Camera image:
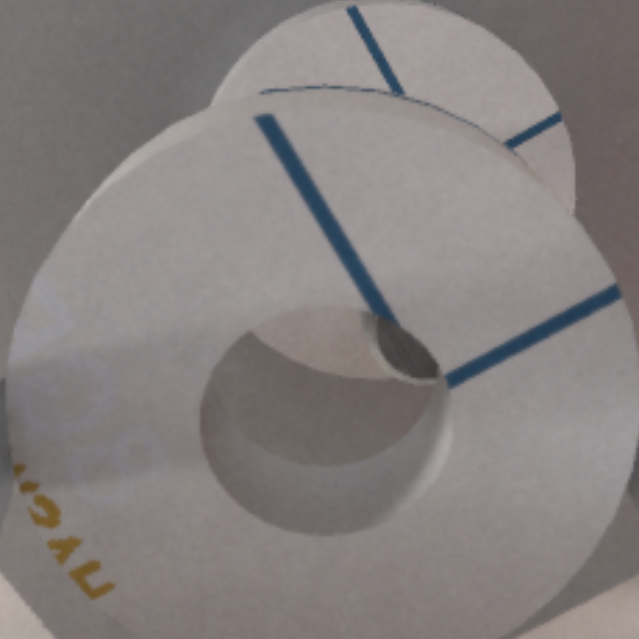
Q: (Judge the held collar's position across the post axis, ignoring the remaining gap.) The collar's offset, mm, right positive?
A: -10.1 mm

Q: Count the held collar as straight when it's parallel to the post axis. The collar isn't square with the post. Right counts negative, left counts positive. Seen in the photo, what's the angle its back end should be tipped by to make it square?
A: -1.9°
